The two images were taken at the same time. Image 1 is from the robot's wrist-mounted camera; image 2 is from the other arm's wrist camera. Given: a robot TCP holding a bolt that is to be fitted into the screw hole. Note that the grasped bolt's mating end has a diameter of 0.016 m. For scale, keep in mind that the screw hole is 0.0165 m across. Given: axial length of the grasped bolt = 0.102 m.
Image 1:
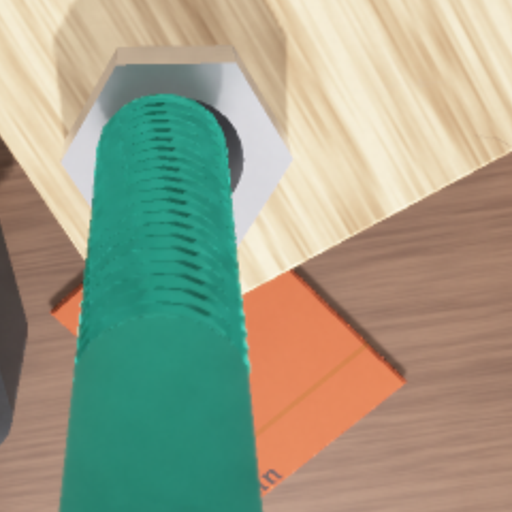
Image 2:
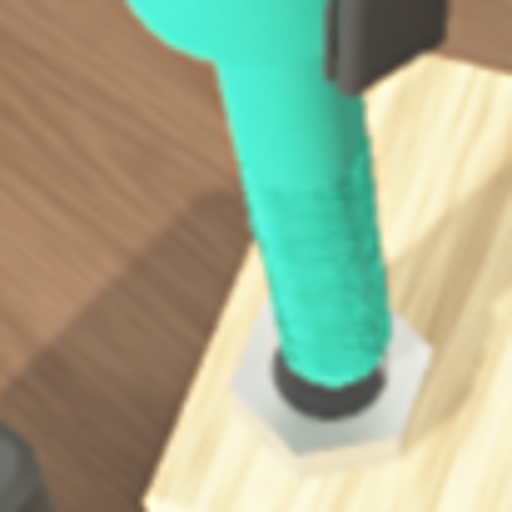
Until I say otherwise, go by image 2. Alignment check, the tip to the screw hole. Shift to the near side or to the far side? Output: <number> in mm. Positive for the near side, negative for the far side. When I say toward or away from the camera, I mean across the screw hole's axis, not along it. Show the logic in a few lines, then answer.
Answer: Image 2: tip at [335, 333], screw hole at [330, 367]
Image 1: tip at [162, 152], screw hole at [177, 160]
Let g be the gap along the axis, d the offset away from image 2's camera, and s the offset to the right in image 2
s ≈ 0.9 mm
In image 2 it looks 4.5 mm out along the axis: 0.47 g + 0.88 d = 4.5
In image 1 it looks -1.1 mm out along the axis: 0.35 g - 0.6 d - 0.72 s = -1.1
Solving: g = 3.9 mm, d = 3.0 mm
So: 3.0
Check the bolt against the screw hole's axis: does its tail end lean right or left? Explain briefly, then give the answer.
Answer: Tip at [335, 333]
50 mm back along its center line: [302, 137]
If it were straight, that would be at [325, 124]
The difference has a component of 23.1 px left
At about 8.71 px/mm, that's 23.1 / 8.71 = 2.7 mm
Its tail end leans asin(2.7 / 50) = 3° that way, so its tip points right
So: left
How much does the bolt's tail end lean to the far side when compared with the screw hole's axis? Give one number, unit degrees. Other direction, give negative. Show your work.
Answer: If it were straight, the bolt would be seen about 29° from end-on
It's seen about 27° from end-on
Its tail end leans 29 - 27 = 2° to the near side, so its tip points to the far side
So: -2
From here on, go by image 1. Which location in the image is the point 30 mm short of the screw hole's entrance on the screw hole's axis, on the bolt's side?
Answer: [181, 262]
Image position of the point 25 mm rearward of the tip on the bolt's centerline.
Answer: [162, 249]
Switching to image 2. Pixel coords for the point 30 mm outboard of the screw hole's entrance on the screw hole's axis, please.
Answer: [324, 255]
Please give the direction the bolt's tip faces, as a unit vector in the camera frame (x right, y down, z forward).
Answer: [0.09, 0.32, 0.94]
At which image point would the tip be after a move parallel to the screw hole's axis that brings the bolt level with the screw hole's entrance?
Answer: [336, 347]
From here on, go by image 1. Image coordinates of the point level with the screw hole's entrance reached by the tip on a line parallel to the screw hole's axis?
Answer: [162, 141]
